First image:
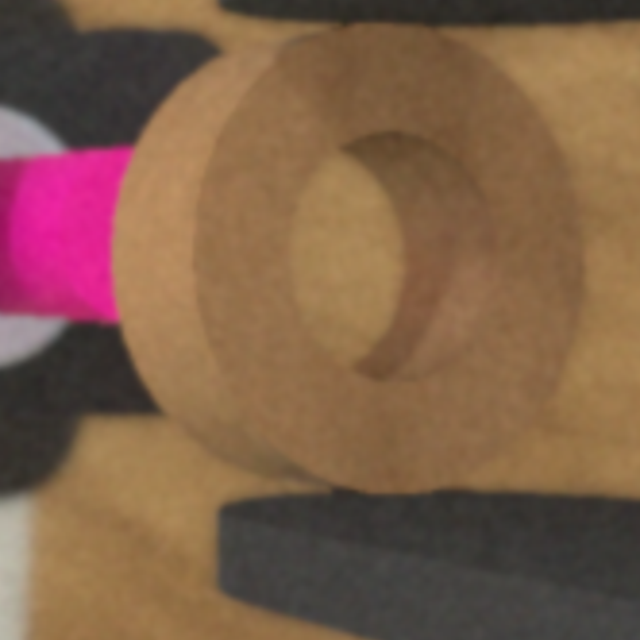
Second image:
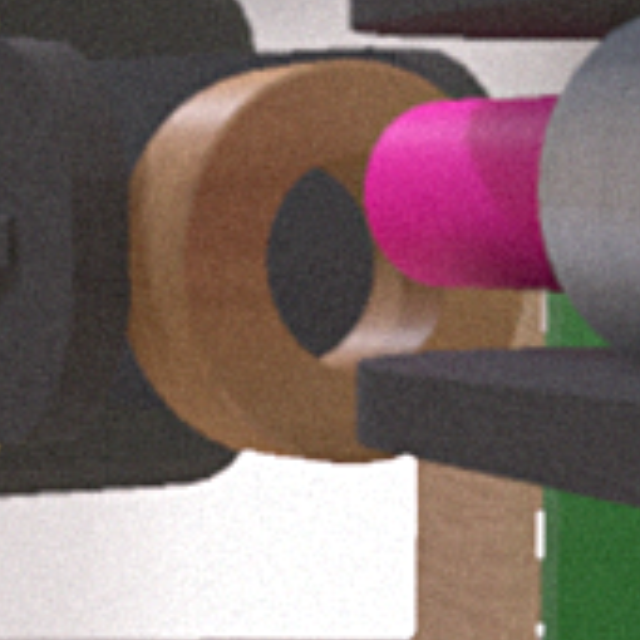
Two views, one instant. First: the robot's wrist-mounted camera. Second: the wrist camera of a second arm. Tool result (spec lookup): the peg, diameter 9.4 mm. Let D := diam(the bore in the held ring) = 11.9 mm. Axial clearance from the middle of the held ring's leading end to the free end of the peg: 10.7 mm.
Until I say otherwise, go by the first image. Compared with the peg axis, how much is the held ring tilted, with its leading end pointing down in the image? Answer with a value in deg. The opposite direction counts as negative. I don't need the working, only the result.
1

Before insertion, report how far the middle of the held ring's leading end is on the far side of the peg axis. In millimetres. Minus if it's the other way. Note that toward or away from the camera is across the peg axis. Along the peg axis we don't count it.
3.7

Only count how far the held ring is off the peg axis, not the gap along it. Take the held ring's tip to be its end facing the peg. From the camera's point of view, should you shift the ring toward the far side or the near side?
The near side

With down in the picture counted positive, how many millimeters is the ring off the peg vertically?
1.3 mm

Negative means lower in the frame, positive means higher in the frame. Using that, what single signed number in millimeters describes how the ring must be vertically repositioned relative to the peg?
+1.3 mm
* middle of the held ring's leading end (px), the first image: (304, 259)
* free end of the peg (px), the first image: (137, 235)
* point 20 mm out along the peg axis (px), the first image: (345, 233)
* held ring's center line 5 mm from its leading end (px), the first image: (362, 257)
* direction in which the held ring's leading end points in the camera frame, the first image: [-0.40, 0.06, 0.92]
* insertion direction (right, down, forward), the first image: [-0.37, 0.04, 0.93]
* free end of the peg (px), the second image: (445, 194)
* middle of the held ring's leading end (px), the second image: (359, 262)
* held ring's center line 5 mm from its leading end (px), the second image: (312, 262)
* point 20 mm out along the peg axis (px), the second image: (257, 196)
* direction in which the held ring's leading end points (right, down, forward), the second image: [0.40, -0.08, -0.91]
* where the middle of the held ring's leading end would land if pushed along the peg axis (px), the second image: (467, 266)
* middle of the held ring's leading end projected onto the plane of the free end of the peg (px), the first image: (197, 258)

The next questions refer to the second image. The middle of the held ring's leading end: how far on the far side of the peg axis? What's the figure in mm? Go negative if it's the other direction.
1.4
